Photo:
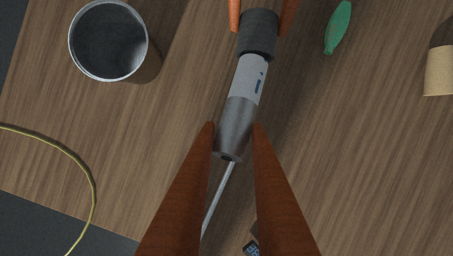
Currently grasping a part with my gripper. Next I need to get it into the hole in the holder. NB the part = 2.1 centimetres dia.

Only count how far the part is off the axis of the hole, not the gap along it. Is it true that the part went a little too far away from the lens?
No
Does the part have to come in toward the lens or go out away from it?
out
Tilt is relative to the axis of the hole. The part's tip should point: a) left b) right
a
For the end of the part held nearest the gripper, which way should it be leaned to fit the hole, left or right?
right
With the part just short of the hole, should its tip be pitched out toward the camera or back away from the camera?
Out toward the camera
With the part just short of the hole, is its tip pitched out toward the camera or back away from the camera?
Back away from the camera
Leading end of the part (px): (253, 63)
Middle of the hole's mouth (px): (254, 57)
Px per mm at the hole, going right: 1.4
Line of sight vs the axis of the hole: 71°
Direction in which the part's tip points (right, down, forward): [0.27, -0.92, 0.30]
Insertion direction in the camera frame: [0.11, -0.99, -0.01]
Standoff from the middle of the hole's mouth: 6 mm
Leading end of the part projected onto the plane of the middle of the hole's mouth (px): (254, 55)
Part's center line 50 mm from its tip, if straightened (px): (245, 133)
